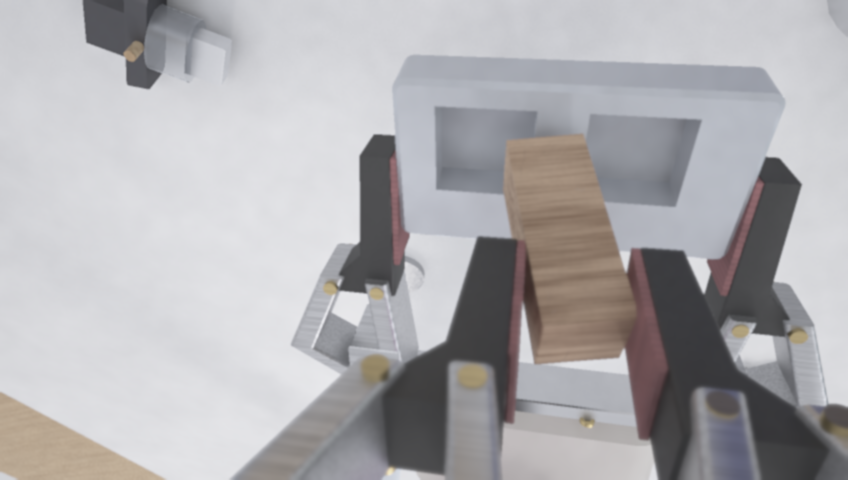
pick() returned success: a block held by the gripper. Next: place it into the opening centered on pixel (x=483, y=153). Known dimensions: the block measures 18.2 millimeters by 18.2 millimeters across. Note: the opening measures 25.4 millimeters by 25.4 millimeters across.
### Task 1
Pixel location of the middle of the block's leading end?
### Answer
(540, 162)
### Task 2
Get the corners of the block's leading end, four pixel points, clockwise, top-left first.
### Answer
(506, 139), (583, 132), (572, 183), (502, 189)
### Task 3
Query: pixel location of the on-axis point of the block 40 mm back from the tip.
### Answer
(573, 301)
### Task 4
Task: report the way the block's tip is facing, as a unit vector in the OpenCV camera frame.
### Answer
[-0.05, -0.81, 0.59]
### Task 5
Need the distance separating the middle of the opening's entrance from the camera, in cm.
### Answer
15.6 cm
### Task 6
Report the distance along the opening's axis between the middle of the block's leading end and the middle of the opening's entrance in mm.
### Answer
4.5 mm
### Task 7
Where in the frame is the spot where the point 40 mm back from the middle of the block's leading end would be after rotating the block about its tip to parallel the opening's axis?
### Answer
(537, 269)
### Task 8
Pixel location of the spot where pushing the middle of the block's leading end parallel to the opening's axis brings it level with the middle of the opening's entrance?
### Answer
(541, 153)
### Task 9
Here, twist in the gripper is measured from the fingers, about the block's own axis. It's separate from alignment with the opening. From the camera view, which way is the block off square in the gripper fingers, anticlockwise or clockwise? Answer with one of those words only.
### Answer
clockwise
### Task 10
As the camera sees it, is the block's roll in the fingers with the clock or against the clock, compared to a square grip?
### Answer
with the clock
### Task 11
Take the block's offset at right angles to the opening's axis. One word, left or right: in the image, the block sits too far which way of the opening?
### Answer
right
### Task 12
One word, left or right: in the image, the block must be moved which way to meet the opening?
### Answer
left
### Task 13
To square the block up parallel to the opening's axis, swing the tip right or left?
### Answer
right
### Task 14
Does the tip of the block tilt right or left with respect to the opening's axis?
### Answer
left
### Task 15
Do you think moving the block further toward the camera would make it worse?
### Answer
Yes
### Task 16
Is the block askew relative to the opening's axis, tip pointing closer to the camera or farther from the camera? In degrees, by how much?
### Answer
closer, 15°
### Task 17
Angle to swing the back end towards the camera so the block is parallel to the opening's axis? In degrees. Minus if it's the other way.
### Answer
15
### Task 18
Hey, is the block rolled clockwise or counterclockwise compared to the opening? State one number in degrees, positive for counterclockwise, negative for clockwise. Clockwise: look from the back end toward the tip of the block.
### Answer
1
